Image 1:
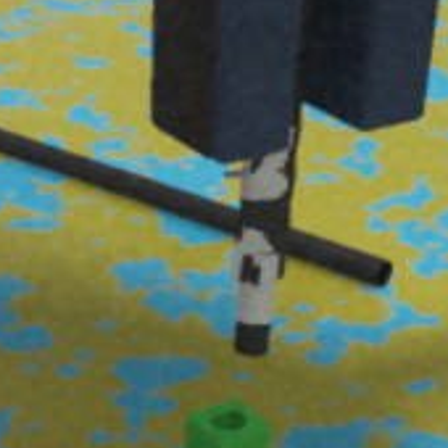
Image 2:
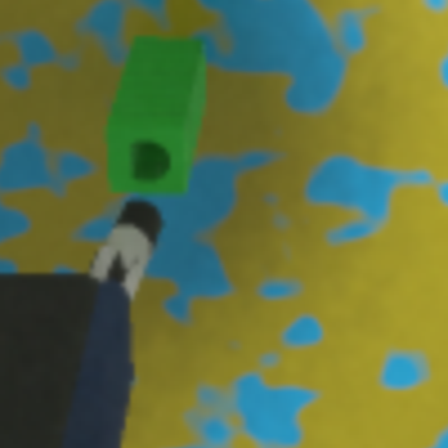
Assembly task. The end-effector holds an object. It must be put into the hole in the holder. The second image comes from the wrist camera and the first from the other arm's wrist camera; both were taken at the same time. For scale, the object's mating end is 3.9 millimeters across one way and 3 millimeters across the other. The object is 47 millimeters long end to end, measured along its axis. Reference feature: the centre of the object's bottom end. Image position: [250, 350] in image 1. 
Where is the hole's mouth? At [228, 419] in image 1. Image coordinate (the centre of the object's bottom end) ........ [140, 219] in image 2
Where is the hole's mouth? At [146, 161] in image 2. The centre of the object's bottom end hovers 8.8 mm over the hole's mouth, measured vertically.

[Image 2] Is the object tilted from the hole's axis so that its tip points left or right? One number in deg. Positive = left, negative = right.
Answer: -8
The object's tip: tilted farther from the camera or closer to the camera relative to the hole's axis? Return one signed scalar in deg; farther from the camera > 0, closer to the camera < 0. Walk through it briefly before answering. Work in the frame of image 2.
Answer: If it were straight, the object would be seen about 43° from end-on
It's seen about 37° from end-on
Its rear end leans 43 - 37 = 6° closer to the camera, so its tip points farther from the camera
Final answer: 6
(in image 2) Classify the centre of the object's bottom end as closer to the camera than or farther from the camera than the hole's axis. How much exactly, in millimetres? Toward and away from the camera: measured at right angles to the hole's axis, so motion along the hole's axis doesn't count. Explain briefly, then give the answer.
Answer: Image 2: tip at [140, 219], hole at [146, 161]
Image 1: tip at [250, 350], hole at [228, 419]
Let g be the gap along the axis, d the offset away from image 2's camera, and s the offset to the right in image 2
s ≈ 0.8 mm
In image 2 it looks 4.3 mm out along the axis: 0.66 g + 0.75 d = 4.3
In image 1 it looks 7.5 mm out along the axis: 0.86 g - 0.19 d - 0.48 s = 7.5
Solving: g = 8.7 mm, d = -2.0 mm
Final answer: 2.0 mm closer
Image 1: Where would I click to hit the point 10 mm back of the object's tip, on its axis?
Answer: [259, 260]
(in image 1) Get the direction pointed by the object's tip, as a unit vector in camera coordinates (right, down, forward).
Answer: [-0.06, 0.91, 0.40]
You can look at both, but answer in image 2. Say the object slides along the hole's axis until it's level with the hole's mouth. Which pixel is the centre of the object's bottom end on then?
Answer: [159, 145]
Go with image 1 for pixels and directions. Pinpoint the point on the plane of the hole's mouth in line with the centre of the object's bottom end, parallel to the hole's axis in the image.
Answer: [247, 420]
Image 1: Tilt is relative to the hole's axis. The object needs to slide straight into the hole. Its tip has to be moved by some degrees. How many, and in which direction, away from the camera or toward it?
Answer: 9 degrees, away from the camera.
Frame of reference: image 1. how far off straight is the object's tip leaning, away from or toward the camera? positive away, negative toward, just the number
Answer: -9°
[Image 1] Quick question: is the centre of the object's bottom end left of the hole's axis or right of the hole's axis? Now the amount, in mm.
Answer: 2.1 mm right
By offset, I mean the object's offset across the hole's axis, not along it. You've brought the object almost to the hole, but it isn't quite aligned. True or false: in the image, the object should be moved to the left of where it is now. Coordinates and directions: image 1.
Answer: True
